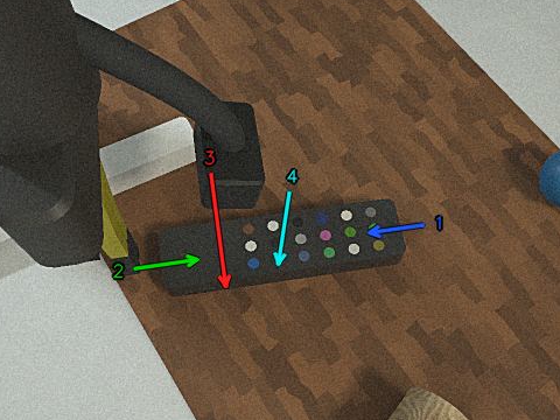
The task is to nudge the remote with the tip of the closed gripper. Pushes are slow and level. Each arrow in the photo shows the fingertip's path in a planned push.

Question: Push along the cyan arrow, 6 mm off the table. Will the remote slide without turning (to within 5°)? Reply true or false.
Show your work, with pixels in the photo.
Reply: The push goes from (289, 192) to (278, 263).
In the photo, it goes mostly down.
The center of mass is at (282, 247).
The push's line passes through the center of mass.
Pushing down, through the center of mass, slides it with almost no turn.
Answer: true
